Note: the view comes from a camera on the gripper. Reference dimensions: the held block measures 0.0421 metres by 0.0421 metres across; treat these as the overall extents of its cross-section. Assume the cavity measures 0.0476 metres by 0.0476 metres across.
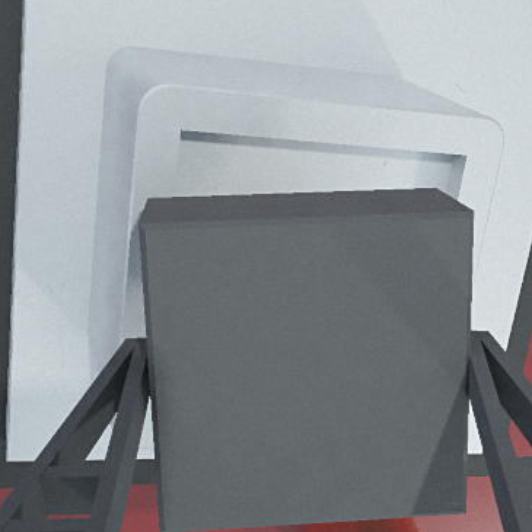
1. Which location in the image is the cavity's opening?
(308, 286)

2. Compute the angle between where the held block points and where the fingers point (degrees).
16°

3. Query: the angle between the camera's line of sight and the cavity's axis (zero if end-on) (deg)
27°

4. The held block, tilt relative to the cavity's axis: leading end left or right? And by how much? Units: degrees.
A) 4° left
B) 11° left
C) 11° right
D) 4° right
C

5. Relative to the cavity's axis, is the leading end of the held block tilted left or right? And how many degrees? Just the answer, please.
right, 11°

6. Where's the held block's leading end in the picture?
(296, 330)

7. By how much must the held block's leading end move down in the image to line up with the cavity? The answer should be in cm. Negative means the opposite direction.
-0.1

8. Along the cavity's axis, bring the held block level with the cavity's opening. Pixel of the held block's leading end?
(273, 298)

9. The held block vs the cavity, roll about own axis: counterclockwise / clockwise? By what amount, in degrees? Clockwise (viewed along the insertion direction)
counterclockwise, 8°

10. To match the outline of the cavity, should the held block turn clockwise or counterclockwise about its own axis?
clockwise

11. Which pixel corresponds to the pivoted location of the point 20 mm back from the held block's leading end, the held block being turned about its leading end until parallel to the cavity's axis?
(338, 387)

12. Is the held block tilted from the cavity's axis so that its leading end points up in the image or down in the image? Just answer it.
down

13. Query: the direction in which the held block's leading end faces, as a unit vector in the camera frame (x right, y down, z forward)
[-0.09, -0.28, 0.96]
